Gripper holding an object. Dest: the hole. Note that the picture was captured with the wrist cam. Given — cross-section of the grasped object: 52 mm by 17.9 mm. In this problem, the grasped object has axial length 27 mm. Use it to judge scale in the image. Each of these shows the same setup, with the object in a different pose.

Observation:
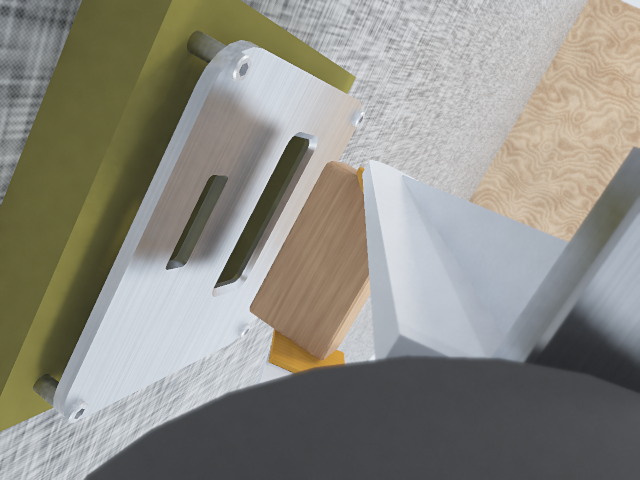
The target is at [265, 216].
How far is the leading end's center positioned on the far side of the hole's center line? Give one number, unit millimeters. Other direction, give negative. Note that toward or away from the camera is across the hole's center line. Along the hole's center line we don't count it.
0.0
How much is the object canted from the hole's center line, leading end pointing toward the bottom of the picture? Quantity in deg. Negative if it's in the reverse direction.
0
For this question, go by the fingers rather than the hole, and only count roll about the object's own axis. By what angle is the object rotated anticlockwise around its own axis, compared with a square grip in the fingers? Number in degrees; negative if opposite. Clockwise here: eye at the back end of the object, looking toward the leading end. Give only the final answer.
-3
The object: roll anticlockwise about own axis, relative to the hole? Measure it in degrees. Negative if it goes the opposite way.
0
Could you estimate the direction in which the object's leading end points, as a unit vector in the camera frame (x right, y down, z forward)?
[-0.82, -0.52, 0.25]

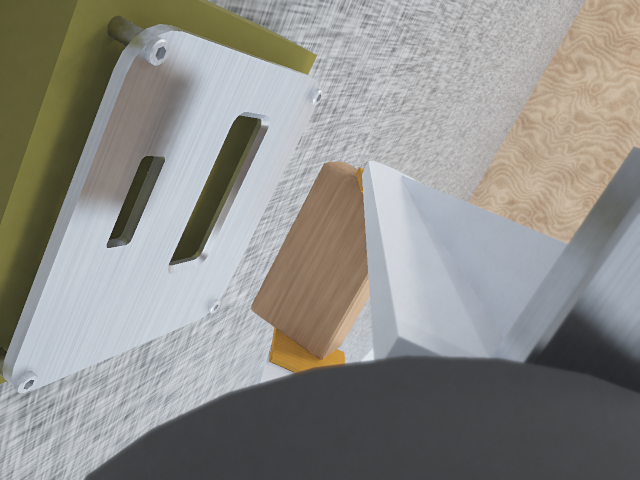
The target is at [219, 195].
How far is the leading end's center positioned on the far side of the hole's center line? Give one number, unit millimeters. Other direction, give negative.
0.6
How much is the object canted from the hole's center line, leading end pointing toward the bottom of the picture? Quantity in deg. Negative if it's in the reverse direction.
0
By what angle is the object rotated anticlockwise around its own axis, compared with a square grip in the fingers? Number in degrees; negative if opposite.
0
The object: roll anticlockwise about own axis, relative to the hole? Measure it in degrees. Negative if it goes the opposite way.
0
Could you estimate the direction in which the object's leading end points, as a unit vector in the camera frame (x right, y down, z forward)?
[-0.81, -0.52, 0.28]

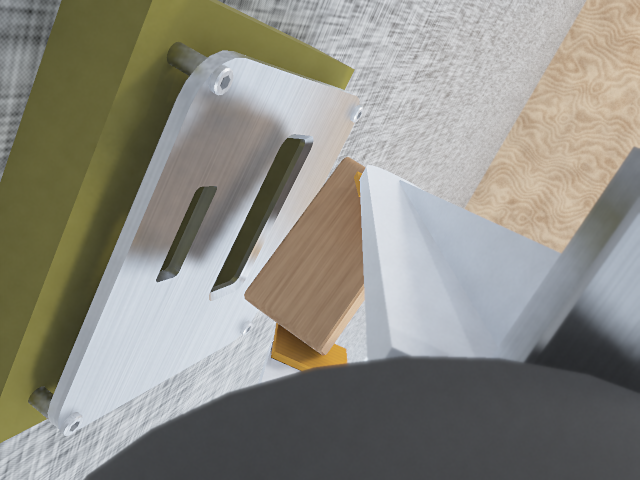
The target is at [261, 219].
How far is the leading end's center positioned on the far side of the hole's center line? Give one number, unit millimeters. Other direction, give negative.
2.2
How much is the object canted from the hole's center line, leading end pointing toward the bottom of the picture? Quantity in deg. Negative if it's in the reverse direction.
-1
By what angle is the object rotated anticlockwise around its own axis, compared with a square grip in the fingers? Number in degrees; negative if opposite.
-27
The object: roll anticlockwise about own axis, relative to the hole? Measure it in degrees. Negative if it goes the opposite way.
-27
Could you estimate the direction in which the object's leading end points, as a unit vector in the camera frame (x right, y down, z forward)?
[-0.81, -0.54, 0.23]

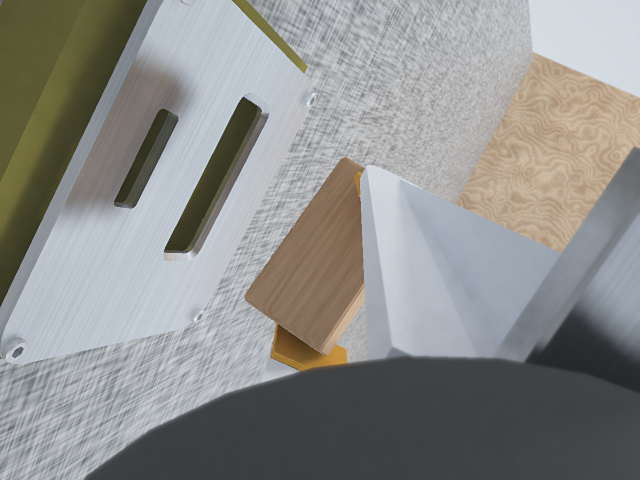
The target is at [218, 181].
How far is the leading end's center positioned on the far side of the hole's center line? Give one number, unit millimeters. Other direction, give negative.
2.5
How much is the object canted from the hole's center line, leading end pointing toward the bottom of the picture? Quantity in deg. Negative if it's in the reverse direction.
-3
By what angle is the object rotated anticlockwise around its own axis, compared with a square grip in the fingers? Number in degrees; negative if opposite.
-27
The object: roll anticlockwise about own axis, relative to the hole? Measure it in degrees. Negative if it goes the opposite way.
-17
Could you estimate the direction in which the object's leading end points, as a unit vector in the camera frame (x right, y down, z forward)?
[-0.82, -0.52, 0.25]

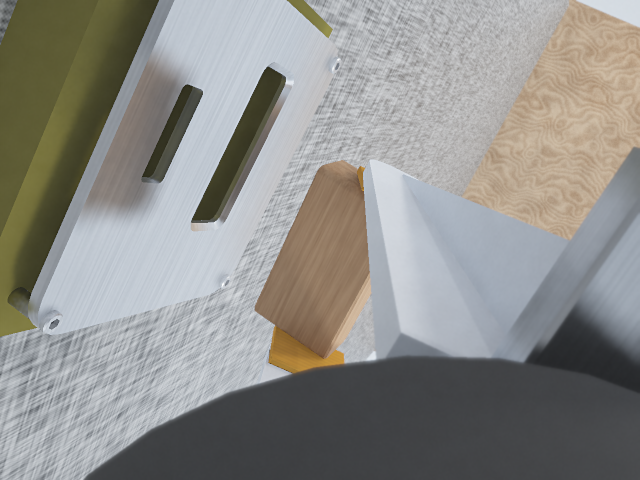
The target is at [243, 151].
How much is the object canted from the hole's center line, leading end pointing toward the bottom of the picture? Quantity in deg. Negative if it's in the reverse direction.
-1
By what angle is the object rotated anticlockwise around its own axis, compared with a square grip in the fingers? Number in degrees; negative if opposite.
7
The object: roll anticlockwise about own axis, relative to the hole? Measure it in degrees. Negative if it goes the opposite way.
12
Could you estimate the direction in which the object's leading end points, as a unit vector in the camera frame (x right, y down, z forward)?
[-0.82, -0.52, 0.25]

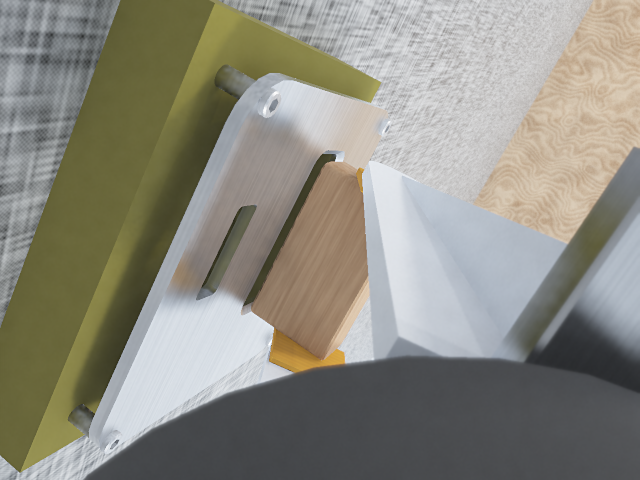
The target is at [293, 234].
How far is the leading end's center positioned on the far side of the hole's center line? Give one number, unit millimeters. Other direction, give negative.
0.0
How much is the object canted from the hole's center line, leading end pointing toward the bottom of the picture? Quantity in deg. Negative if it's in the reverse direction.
0
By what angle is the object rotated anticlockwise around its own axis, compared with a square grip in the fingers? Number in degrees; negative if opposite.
0
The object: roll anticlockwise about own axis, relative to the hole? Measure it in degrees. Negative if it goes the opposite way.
0
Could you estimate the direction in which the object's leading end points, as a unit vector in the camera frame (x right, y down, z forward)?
[-0.82, -0.52, 0.25]

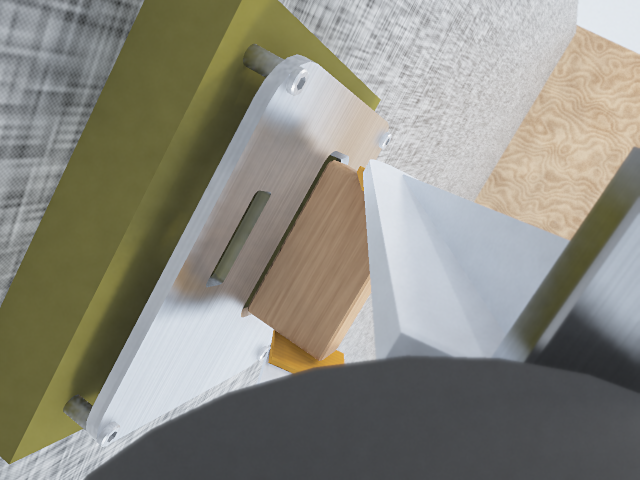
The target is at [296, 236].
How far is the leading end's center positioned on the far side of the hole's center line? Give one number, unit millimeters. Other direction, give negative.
-0.1
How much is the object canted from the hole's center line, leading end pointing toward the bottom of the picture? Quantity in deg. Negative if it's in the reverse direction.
0
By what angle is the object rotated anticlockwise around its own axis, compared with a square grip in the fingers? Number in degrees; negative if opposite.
-7
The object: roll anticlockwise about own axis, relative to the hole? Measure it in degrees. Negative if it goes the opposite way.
0
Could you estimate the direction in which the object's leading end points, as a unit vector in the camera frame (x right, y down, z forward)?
[-0.82, -0.52, 0.25]

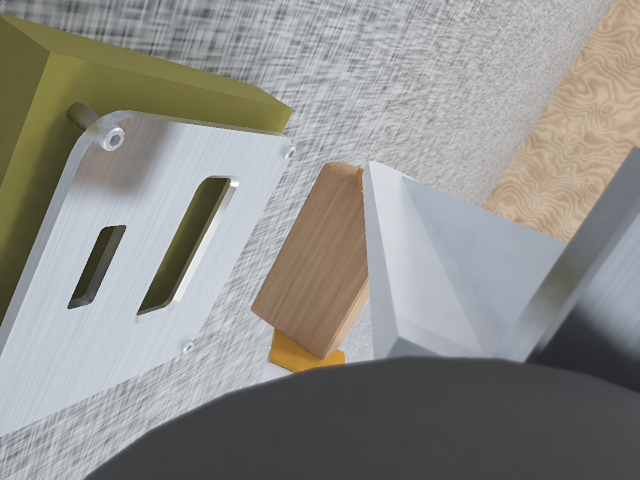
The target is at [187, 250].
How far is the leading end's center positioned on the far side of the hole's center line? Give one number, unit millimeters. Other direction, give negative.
-8.3
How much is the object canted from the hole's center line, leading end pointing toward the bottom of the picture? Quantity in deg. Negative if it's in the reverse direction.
3
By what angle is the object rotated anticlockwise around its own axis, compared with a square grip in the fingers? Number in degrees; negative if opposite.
0
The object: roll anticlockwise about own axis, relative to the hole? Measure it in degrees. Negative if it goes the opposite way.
0
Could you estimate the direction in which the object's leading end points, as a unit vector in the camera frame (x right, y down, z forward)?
[-0.82, -0.52, 0.25]
